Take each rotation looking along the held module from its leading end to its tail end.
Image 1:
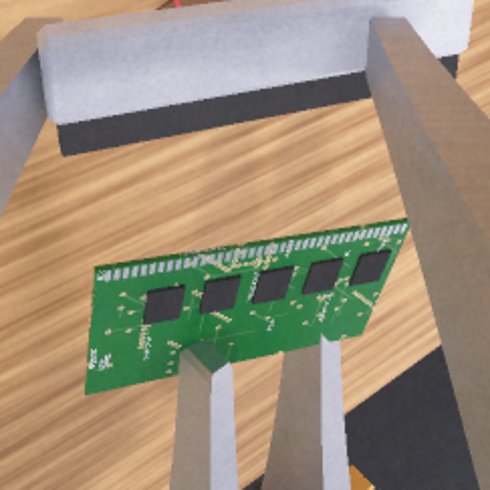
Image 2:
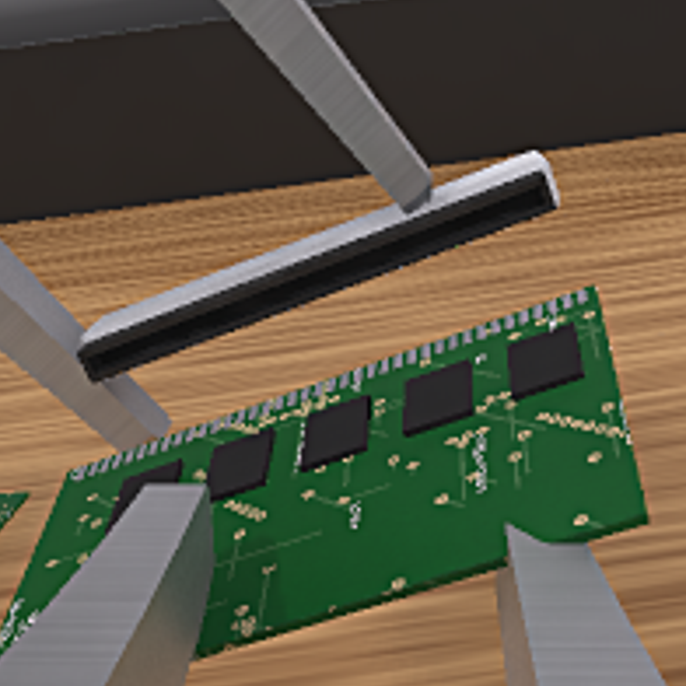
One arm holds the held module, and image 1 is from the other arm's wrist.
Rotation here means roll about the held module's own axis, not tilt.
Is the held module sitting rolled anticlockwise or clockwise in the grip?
Clockwise
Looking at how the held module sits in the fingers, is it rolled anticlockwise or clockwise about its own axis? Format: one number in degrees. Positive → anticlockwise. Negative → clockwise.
-22
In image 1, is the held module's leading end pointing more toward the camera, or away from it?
Toward
